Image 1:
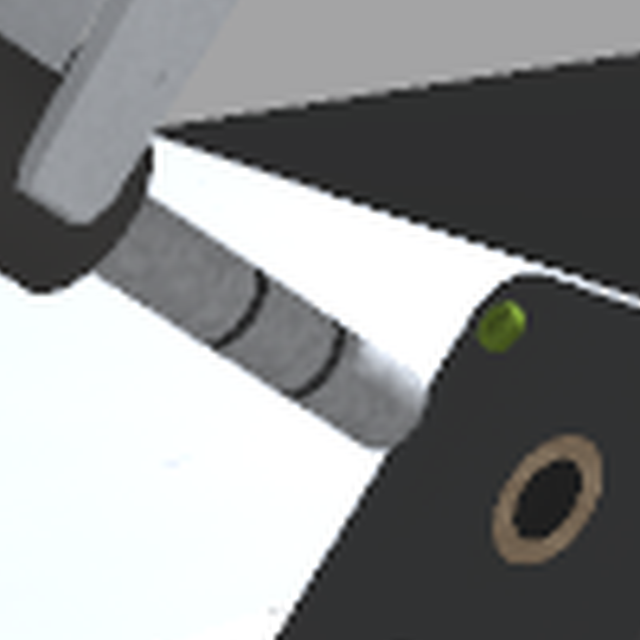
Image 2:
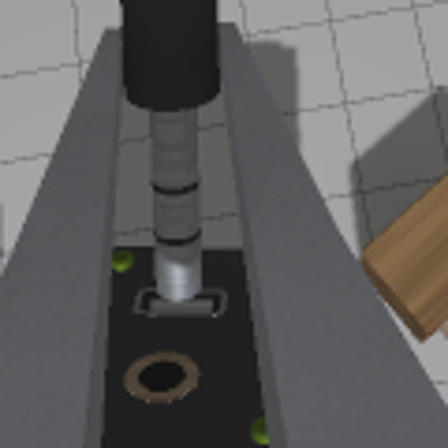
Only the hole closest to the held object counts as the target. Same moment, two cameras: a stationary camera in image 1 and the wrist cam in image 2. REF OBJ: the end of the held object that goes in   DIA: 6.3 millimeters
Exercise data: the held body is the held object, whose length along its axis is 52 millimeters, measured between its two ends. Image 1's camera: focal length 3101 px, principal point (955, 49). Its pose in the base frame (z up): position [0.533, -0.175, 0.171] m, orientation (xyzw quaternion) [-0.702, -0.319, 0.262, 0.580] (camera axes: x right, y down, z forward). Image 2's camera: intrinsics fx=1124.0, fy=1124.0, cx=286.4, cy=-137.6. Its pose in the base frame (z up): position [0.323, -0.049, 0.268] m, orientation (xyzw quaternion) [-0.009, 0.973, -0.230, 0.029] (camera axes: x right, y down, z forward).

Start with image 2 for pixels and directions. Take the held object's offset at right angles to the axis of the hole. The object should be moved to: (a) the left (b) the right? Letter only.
a
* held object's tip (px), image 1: (401, 417)
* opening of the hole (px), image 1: (547, 499)
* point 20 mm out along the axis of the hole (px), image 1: (357, 373)
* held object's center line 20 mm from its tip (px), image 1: (196, 283)
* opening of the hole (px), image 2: (162, 376)
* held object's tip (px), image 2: (179, 292)
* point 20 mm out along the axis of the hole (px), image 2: (157, 248)
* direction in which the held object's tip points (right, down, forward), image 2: [0.01, 0.98, 0.22]
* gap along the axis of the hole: 13 mm
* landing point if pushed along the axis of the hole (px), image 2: (182, 374)
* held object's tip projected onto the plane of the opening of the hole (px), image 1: (522, 497)
